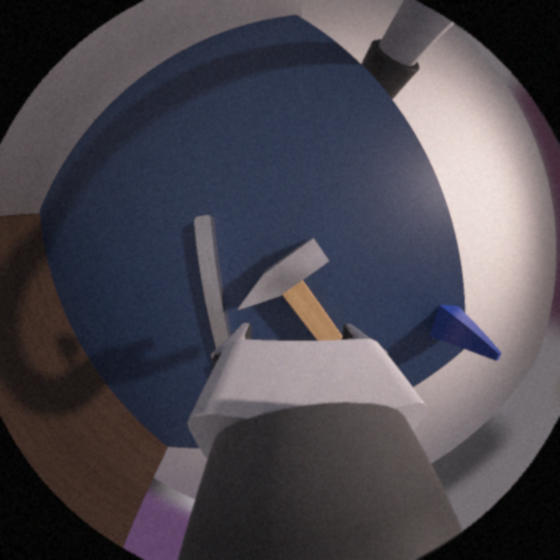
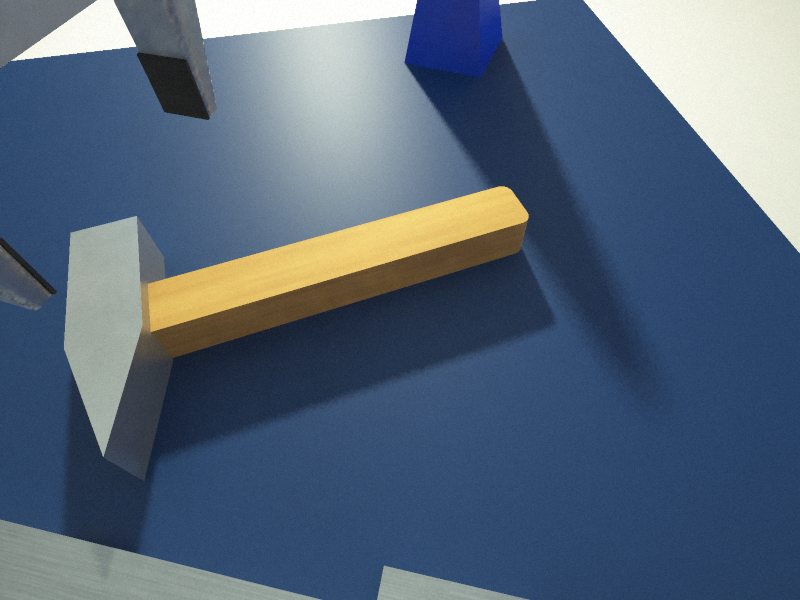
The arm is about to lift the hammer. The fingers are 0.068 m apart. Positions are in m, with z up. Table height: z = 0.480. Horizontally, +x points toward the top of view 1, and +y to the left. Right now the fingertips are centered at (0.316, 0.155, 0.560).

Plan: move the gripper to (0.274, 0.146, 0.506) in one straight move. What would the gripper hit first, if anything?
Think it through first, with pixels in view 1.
Path of the gripper's tip: (297, 334) to (301, 344)
Height above the table: 0.080 m to 0.026 m
Nothing is in the way.
Answer: Nothing
